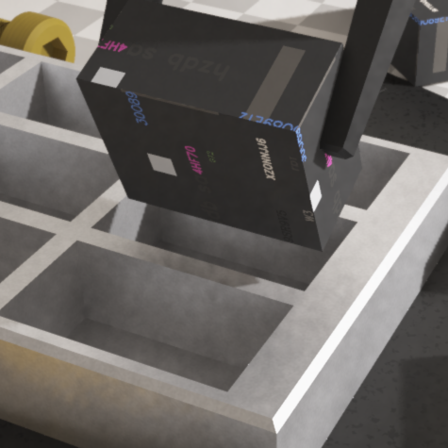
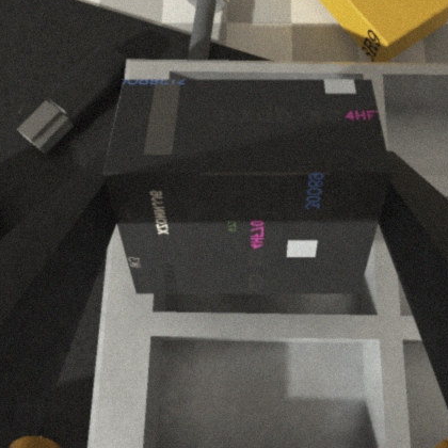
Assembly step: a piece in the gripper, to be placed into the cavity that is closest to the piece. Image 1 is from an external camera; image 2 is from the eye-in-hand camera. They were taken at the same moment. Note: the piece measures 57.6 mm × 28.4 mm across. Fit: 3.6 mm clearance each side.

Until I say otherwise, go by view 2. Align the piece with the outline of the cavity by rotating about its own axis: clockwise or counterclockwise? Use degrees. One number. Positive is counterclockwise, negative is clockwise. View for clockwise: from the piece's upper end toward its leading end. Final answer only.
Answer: -1
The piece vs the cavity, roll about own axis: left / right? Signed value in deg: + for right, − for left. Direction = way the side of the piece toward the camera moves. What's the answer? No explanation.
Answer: +1
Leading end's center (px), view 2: [247, 247]
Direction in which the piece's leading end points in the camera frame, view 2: [0.00, 0.69, 0.73]
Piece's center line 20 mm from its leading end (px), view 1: [230, 136]
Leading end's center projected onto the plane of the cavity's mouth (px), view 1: [245, 226]
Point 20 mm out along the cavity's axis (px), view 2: [267, 237]
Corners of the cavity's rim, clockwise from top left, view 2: [160, 192], [370, 195], [377, 315], [152, 311]
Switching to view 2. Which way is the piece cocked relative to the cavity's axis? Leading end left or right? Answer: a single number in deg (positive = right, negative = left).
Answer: 0
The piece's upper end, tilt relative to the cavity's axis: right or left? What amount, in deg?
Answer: 0°
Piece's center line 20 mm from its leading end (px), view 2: [247, 203]
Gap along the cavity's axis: 14.1 mm
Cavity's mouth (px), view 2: [265, 251]
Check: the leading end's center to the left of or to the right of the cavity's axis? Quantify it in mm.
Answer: 5.2 mm left
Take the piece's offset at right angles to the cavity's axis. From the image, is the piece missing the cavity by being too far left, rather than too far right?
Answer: Yes
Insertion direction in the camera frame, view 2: [0.00, 0.36, 0.93]
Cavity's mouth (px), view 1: [225, 224]
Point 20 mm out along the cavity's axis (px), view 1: [224, 163]
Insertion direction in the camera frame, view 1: [-0.04, 0.82, 0.56]
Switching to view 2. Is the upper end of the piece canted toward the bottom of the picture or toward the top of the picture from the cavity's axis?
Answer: Up
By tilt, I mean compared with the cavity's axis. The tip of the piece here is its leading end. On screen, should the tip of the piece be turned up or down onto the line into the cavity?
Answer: up
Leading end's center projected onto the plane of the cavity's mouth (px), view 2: [247, 256]
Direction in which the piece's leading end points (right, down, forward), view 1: [0.11, 0.57, 0.81]
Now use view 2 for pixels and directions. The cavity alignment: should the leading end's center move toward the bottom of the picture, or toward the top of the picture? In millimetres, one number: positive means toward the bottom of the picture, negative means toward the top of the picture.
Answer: -1.5
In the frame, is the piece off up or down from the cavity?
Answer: down
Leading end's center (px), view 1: [244, 183]
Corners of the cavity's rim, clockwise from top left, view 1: [90, 227], [157, 167], [357, 221], [304, 291]
